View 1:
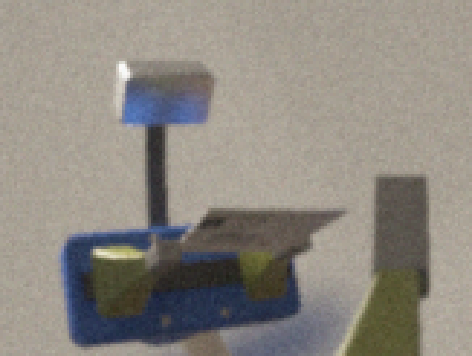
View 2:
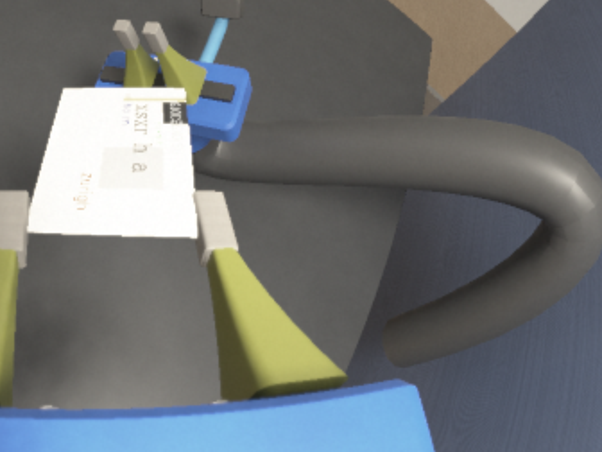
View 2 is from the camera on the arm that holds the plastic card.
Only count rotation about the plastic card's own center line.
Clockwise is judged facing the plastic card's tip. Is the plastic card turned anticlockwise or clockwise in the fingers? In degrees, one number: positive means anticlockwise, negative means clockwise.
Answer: -6
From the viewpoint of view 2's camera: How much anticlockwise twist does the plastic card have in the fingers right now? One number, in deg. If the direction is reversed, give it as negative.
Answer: +6
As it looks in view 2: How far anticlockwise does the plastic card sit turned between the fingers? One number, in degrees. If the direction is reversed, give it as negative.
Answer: +6
